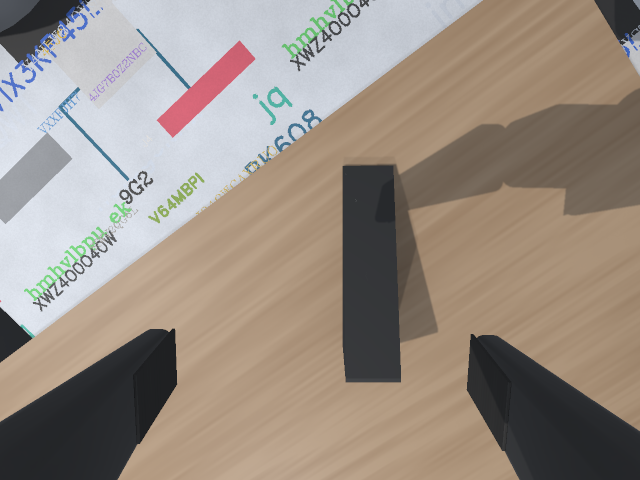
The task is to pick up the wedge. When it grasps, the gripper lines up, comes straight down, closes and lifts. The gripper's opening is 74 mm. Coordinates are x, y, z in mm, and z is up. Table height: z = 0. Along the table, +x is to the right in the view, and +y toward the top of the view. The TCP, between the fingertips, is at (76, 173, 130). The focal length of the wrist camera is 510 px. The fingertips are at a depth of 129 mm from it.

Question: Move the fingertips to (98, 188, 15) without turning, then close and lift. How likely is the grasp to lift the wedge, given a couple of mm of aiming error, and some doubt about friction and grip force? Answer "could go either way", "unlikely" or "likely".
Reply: could go either way
